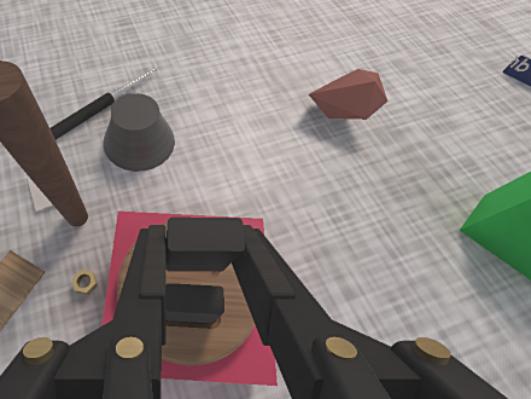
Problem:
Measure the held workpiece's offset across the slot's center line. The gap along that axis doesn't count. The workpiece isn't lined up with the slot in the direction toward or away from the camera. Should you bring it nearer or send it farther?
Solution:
Farther

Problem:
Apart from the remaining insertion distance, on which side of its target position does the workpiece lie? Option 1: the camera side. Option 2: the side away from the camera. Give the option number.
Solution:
1

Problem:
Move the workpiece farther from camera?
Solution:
Yes

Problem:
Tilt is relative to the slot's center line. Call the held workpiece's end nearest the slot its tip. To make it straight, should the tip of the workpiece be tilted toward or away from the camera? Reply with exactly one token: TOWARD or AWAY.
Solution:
TOWARD

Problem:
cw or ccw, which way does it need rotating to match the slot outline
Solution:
cw

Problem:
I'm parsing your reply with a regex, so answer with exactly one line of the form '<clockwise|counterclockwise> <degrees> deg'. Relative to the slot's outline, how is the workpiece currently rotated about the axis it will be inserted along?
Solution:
counterclockwise 3.3 deg

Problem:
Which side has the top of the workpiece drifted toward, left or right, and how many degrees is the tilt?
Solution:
Right, 2.5°

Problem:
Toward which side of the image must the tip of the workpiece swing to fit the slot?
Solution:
Right

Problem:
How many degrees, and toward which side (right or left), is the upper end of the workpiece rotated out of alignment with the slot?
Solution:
2.5° to the right
